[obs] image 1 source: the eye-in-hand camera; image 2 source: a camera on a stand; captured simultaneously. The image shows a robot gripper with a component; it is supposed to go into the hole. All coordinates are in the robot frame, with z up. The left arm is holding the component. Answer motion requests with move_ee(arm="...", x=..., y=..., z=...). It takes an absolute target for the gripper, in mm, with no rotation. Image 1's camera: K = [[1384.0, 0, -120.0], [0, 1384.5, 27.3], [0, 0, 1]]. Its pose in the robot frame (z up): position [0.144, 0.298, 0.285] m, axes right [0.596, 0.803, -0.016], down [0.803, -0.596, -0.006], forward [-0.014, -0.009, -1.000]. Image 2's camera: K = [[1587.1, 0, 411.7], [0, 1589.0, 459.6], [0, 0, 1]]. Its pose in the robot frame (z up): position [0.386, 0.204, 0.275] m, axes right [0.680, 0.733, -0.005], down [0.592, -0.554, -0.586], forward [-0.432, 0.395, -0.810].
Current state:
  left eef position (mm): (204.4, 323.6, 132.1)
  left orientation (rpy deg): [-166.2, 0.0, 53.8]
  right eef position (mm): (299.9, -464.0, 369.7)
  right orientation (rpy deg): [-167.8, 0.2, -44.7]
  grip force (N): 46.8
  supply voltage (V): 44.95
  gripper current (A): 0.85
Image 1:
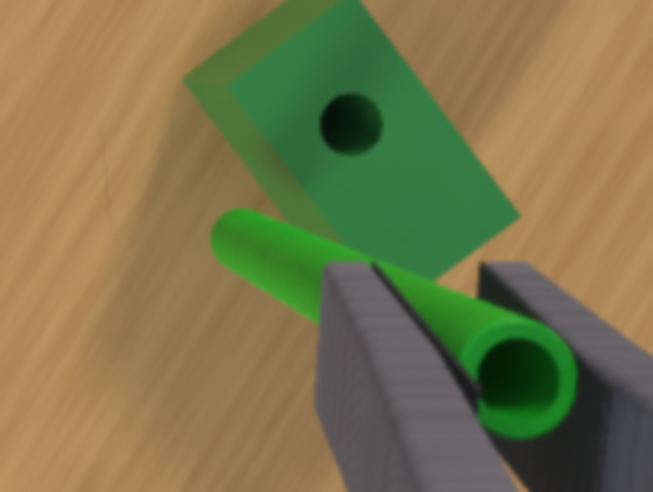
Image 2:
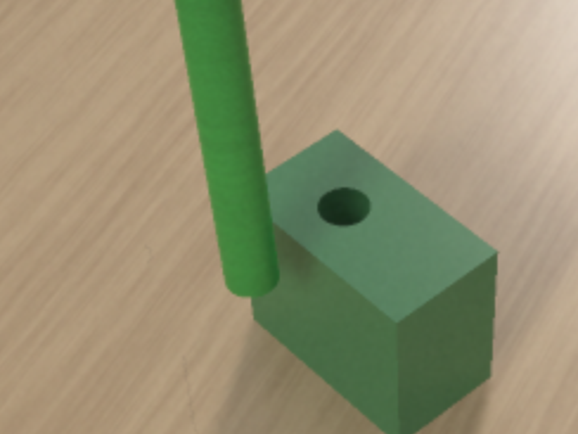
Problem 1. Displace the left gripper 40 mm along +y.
move_ee(arm="left", x=204.4, y=363.6, z=132.1)
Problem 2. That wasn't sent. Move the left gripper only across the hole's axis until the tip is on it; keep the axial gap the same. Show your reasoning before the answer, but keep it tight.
Now at (204.4, 323.6, 132.1)
Move by (-4.2, 27.7, 0.0)
x: 204.4 - 4.2 = 200.2
y: 323.6 + 27.7 = 351.3
z: 132.1 + 0.0 = 132.1
Final answer: move_ee(arm="left", x=200.2, y=351.3, z=132.1)
